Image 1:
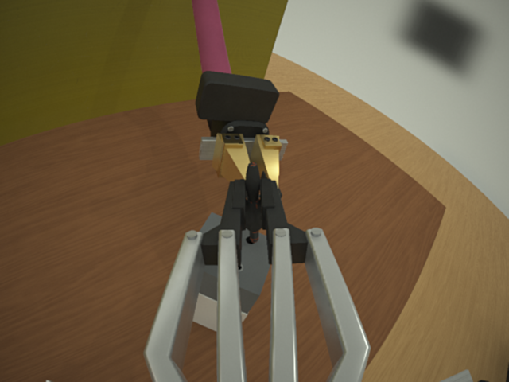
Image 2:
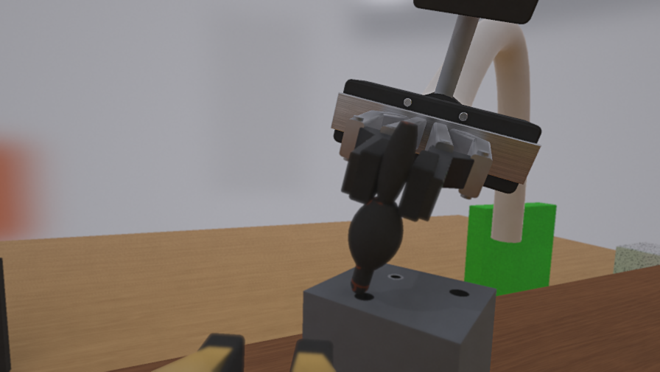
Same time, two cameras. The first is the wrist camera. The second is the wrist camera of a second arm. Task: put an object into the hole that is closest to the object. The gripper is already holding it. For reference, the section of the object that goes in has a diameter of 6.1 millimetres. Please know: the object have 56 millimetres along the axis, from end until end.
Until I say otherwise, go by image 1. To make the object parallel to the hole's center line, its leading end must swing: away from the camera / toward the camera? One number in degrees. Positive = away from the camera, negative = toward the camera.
6
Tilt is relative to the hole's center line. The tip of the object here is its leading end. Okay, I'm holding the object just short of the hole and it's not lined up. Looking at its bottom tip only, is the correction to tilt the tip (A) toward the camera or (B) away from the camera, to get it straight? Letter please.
B
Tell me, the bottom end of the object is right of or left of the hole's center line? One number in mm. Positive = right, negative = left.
2.4
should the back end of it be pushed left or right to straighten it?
right
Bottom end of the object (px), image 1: (254, 240)
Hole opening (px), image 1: (250, 240)
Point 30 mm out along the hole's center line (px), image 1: (262, 210)
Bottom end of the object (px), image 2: (358, 290)
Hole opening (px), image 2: (364, 296)
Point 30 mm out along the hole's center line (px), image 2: (367, 205)
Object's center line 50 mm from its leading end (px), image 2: (402, 145)
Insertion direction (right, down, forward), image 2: [-0.03, 0.99, 0.11]
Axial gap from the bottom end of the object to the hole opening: 1.5 mm
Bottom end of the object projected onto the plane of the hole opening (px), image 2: (357, 294)
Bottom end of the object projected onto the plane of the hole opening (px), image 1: (253, 241)
